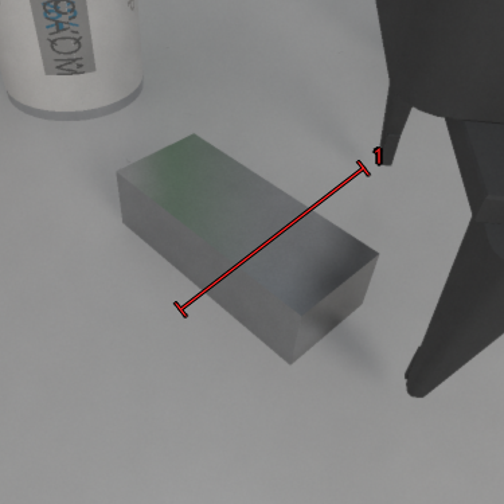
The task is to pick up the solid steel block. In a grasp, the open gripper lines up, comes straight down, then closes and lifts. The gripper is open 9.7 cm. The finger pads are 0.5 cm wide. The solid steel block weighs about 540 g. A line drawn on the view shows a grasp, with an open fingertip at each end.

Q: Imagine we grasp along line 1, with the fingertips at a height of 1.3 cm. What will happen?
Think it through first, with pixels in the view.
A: Open fingertips: (180, 309) and (363, 168)
Way in: clear.
The fingers overlap it by 1.1 cm from their tips.
Width at the pads: 3.5 cm
Once gripped, the pads press on it about 5° from head-on.
Weight: about 540 g
Center of mass: (236, 236), 1.0 cm horizontally from the middle of where it's gripped
The pads can hold that.
Answer: It's held firmly, and lifts cleanly.
